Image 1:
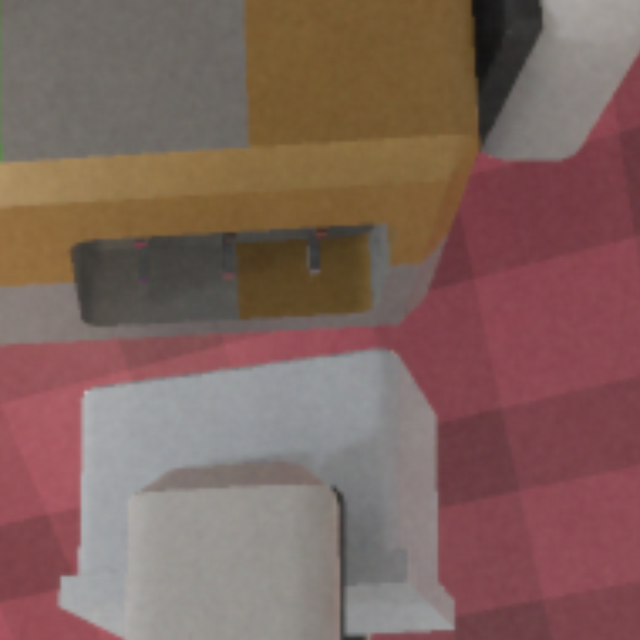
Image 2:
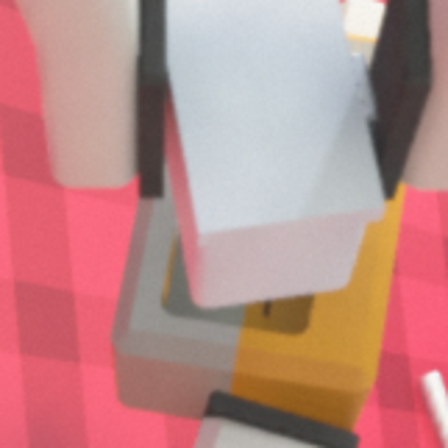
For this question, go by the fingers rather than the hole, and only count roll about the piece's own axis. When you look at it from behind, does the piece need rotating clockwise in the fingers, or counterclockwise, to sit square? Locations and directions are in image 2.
clockwise
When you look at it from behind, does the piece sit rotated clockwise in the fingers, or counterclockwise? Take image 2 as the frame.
counterclockwise
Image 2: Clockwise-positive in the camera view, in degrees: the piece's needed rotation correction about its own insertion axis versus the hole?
19°
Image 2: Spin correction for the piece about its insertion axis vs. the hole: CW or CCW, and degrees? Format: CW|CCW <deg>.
CW 19
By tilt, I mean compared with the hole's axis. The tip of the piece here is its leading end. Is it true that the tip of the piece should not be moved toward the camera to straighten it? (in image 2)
Yes
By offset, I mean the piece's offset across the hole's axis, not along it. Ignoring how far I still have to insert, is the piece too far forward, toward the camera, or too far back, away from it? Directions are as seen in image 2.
It's too far forward.
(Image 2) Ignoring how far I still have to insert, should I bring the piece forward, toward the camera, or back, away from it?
I should bring it back.
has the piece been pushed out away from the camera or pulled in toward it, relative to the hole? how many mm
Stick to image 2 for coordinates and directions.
pulled in toward the camera, 1.8 mm
